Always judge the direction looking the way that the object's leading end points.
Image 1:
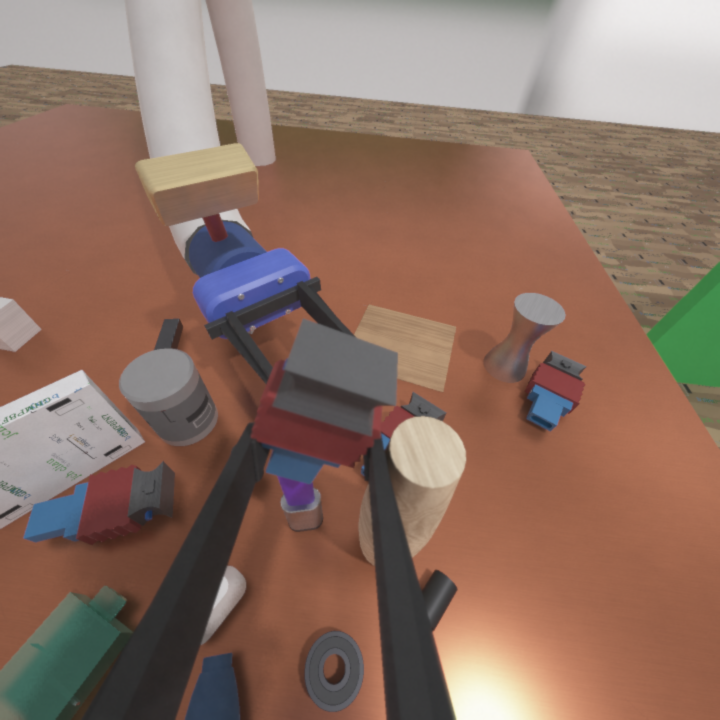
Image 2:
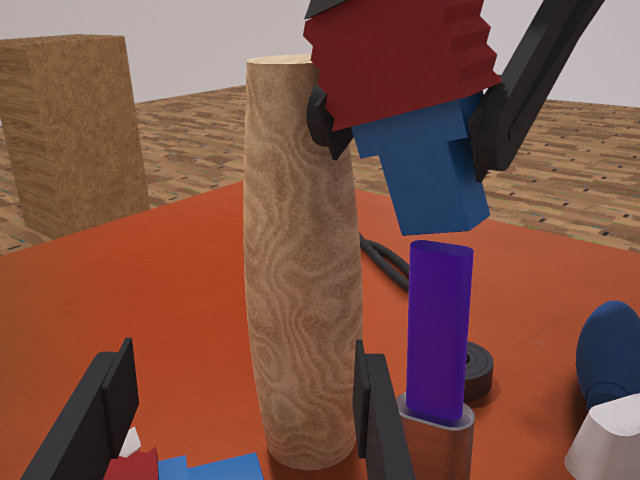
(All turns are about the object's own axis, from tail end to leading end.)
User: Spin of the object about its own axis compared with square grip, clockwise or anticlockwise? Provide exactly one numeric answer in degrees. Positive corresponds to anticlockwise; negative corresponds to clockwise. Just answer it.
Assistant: -8
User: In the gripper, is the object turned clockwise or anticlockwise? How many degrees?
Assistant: clockwise, 8°
